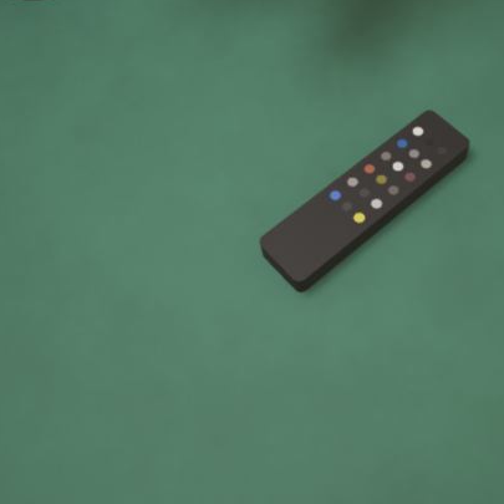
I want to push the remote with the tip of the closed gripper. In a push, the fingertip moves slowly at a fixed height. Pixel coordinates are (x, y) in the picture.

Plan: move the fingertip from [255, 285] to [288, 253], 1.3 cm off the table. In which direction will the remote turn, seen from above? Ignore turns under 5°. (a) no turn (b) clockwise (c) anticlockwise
a
